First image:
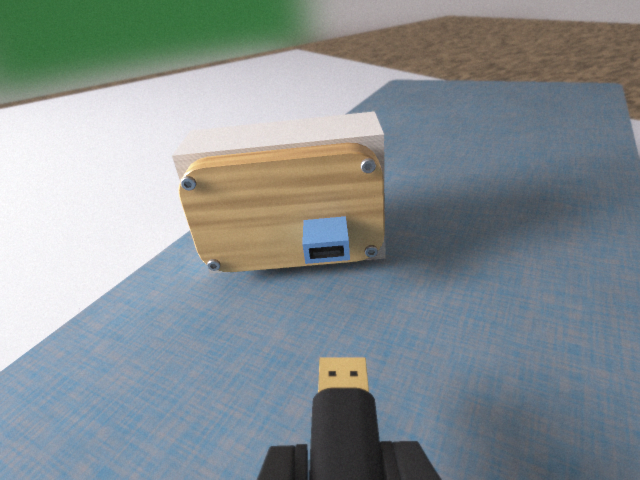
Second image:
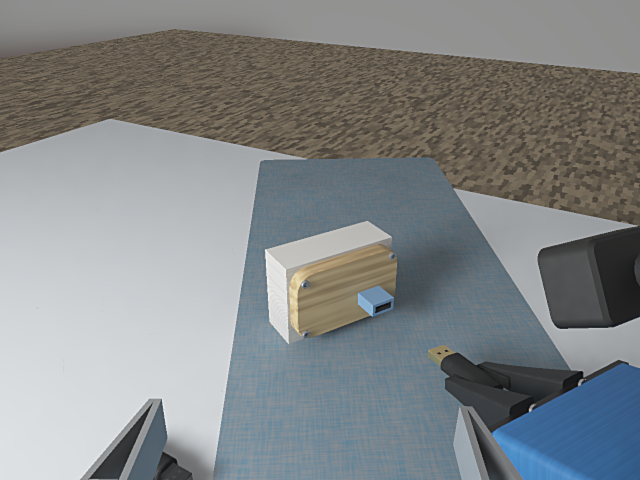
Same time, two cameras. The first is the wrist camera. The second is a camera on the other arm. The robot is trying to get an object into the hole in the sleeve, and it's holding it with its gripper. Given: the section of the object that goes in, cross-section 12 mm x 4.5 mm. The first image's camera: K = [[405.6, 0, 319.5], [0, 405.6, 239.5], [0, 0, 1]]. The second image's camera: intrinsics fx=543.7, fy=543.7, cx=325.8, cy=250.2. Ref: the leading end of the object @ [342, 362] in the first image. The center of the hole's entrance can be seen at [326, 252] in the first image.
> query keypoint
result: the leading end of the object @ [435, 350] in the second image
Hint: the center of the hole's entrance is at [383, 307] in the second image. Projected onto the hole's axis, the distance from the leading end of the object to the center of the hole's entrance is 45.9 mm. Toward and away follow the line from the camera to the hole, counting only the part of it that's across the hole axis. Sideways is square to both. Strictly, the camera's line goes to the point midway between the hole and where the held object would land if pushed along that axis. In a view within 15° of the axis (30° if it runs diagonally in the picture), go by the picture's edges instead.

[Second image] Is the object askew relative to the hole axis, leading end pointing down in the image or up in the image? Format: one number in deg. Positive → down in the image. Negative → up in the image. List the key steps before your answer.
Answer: Leading end at [435, 350]
30 mm back along its center line: [473, 379]
If it were straight, that would be at [474, 382]
The difference has a component of 2.2 px up in the image
At about 1.91 px/mm, that's 2.2 / 1.91 = 1.2 mm
Its back end leans asin(1.2 / 30) = 2° that way, so its leading end points down in the image
=> 2
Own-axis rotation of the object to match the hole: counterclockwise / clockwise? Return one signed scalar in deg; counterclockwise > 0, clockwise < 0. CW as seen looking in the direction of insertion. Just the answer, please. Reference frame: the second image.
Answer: 4
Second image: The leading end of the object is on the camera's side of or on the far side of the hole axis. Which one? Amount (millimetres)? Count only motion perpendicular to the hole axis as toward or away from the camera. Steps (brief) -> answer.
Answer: The second image: leading end at [435, 350], hole at [383, 307]
The first image: leading end at [342, 362], hole at [326, 252]
Let g be the gap along the axis, d the offset away from the second image's camera, and s the offset downward in the second image
s ≈ -0.2 mm
In the second image it looks 38.0 mm out along the axis: 0.77 g + 0.63 d = 38.0
In the first image it looks 2.9 mm across the axis (right is positive): 0.71 d - 0.71 s = 2.9
Solving: g = 46.2 mm, d = 3.9 mm
=> 3.9 mm to the far side
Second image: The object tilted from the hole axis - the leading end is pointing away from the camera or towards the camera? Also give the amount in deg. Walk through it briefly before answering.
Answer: Leading end at [435, 350]
30 mm back along its center line: [473, 379]
If it were straight, that would be at [474, 382]
The difference has a component of 2.3 px towards the camera
At about 0.95 px/mm, that's 2.3 / 0.95 = 2.4 mm
Its back end leans asin(2.4 / 30) = 5° that way, so its leading end points away from the camera
=> 5 degrees away
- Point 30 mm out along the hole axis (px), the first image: [329, 312]
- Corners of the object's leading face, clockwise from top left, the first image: [319, 356], [365, 356], [365, 369], [319, 369]
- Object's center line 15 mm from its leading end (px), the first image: [344, 412]
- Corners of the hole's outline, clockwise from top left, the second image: [375, 307], [391, 301], [390, 307], [375, 313]
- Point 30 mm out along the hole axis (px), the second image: [414, 333]
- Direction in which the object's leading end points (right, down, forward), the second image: [-0.50, -0.35, 0.79]
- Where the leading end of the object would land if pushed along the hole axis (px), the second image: [386, 309]
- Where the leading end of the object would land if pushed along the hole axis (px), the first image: [335, 258]
